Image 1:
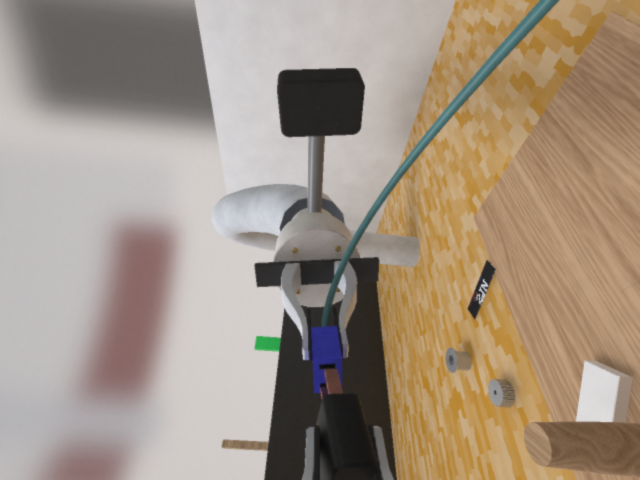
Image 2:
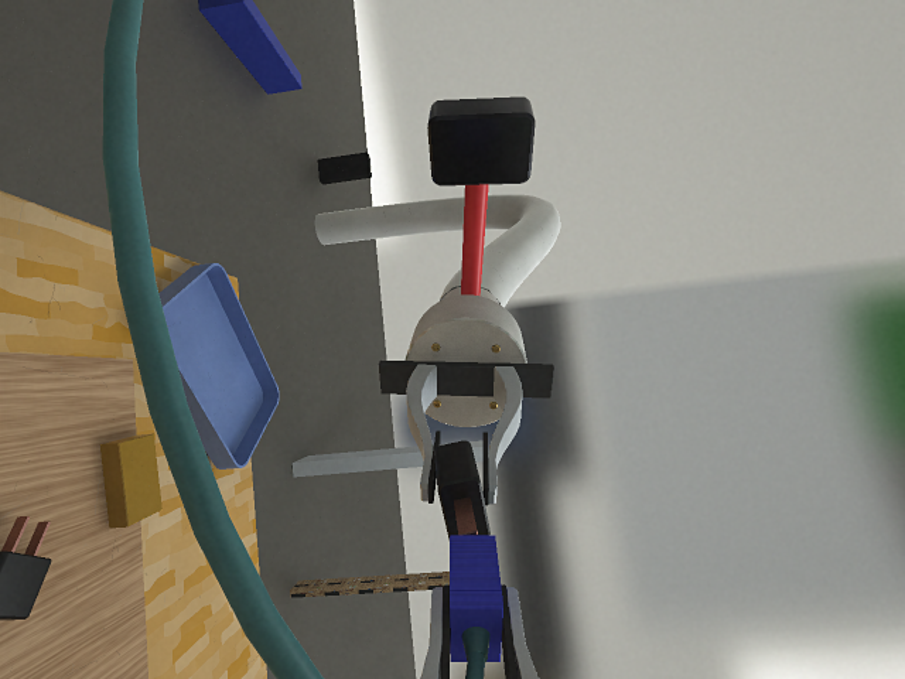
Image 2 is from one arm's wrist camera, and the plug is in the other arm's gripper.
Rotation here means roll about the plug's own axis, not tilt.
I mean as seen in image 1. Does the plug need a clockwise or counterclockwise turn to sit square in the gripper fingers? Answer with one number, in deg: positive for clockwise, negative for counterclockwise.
-11
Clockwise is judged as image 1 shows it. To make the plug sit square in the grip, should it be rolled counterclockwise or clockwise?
Counterclockwise
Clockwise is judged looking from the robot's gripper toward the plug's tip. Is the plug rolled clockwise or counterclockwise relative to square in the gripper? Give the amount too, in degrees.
Clockwise, 11°
